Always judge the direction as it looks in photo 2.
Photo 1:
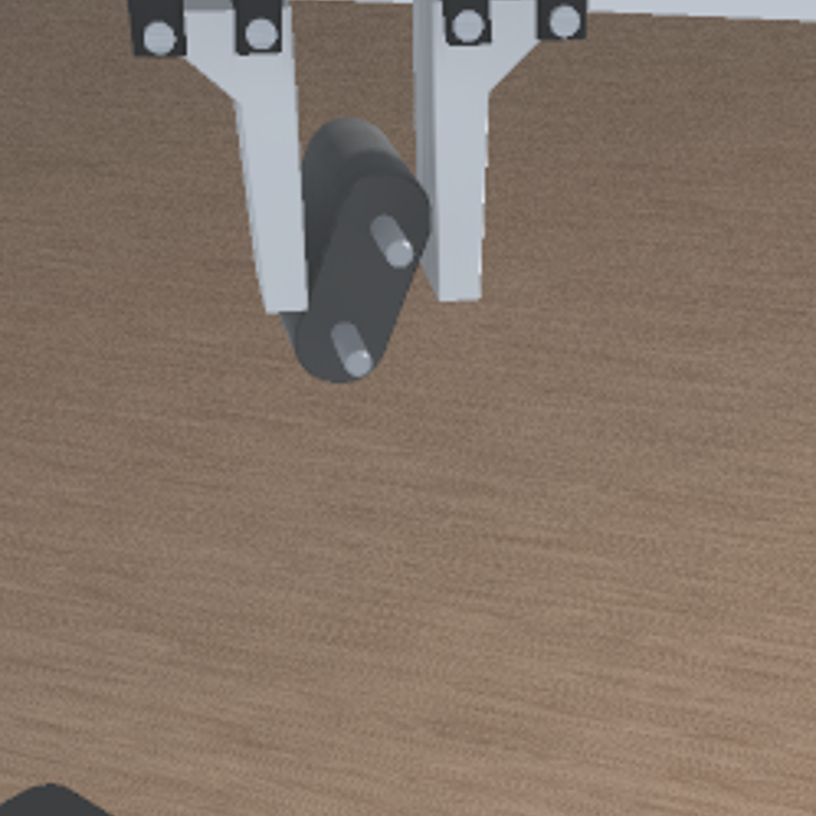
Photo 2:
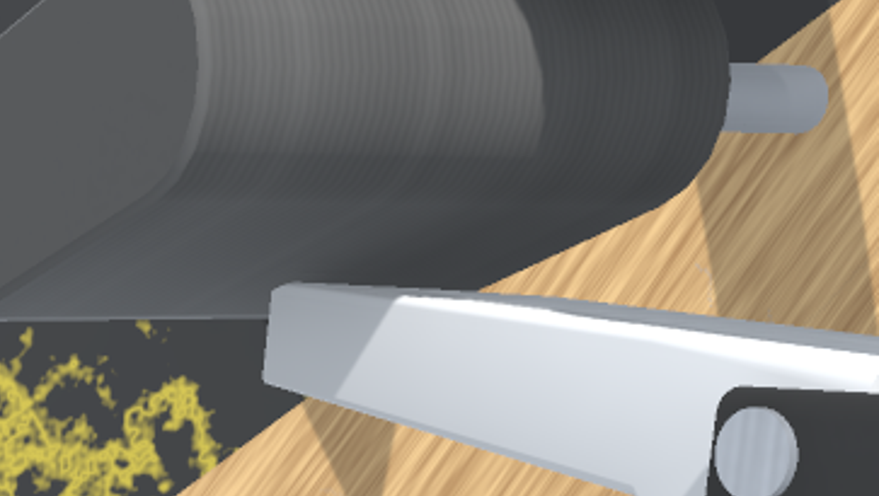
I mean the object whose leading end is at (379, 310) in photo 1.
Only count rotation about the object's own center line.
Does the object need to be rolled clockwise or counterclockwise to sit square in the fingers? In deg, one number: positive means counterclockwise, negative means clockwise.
-22
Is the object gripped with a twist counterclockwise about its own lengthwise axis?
Yes
